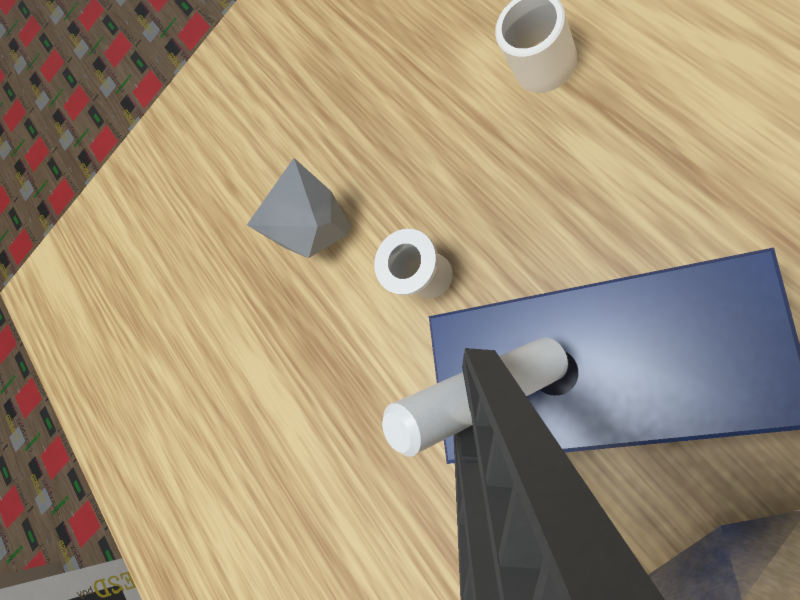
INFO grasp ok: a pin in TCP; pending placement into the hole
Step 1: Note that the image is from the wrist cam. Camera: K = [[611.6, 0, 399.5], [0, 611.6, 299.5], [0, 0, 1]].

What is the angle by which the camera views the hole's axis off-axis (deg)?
11.3

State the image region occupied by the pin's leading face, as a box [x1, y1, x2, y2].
[538, 341, 566, 372]

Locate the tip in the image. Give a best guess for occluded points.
(552, 357)

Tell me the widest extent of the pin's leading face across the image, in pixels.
33

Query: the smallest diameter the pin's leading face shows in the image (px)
25

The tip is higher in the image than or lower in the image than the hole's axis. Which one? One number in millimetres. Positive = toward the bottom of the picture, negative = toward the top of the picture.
-3.4

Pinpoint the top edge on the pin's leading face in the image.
(547, 341)

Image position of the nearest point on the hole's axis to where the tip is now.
(551, 371)

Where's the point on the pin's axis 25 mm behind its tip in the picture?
(486, 388)

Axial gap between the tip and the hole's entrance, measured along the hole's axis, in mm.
Unclear when looking along the axis: about 0 to 16 mm. A side view would help.

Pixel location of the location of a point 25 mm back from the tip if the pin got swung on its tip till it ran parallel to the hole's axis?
(528, 347)

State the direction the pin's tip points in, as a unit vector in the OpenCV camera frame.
[0.74, -0.22, 0.63]

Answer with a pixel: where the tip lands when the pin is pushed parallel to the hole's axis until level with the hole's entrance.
(555, 358)

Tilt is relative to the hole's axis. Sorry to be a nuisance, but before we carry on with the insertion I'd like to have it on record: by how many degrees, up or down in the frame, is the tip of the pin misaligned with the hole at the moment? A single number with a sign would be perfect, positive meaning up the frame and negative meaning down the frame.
+19.7°

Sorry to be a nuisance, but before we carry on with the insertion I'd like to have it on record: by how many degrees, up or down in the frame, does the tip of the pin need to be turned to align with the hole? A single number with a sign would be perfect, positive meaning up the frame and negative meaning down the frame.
-19.7°
